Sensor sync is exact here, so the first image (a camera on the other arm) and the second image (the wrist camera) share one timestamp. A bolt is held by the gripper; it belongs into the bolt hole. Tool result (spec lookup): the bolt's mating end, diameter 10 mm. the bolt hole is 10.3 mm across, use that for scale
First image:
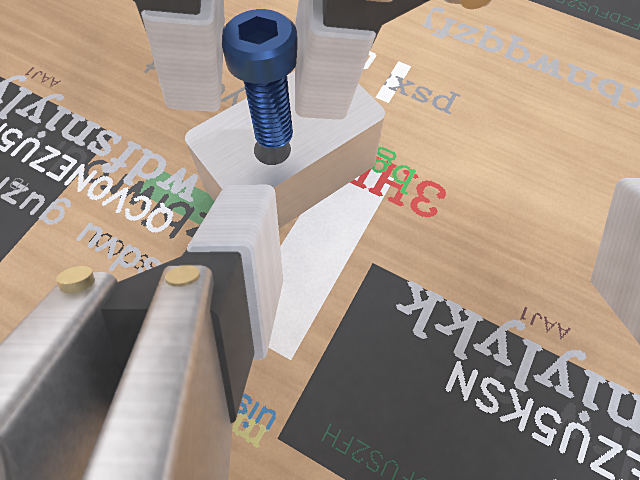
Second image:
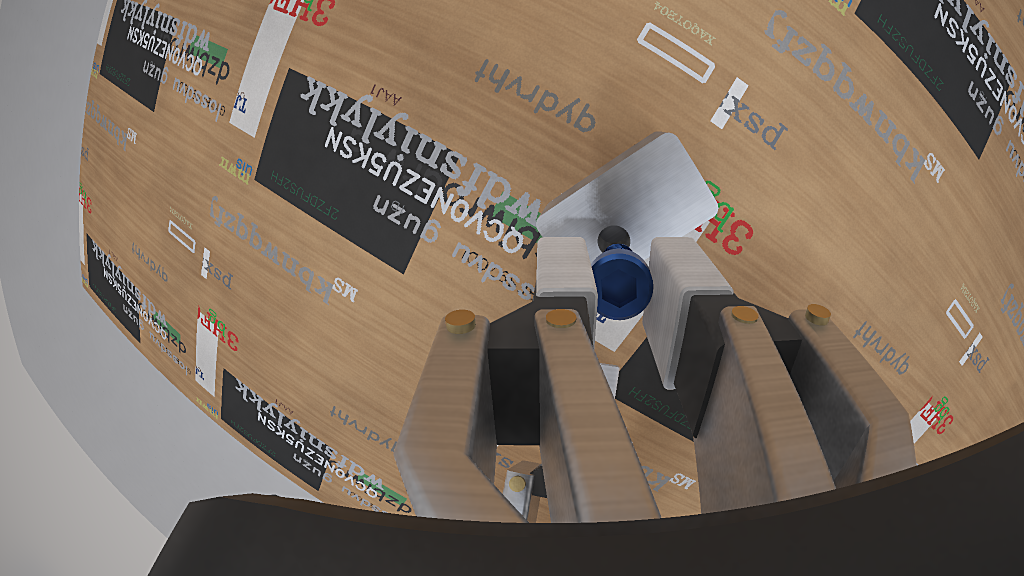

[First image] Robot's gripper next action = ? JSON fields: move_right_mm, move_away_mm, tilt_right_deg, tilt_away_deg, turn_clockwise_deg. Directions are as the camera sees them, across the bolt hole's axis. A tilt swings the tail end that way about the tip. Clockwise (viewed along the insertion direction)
{"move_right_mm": -0.9, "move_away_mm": 2.8, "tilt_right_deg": 1, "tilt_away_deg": -6, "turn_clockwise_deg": 0}
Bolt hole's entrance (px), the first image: x=272, y=149
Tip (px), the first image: x=274, y=134
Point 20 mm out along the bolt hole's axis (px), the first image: x=265, y=100
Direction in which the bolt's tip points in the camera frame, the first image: [0.03, 0.50, 0.86]
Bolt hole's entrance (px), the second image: x=614, y=241
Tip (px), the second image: x=618, y=259
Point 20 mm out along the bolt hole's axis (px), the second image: x=615, y=261
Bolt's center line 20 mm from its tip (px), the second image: x=618, y=277
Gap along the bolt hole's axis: 10.1 mm
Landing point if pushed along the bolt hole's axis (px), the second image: x=617, y=250
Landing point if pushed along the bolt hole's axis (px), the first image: x=276, y=157
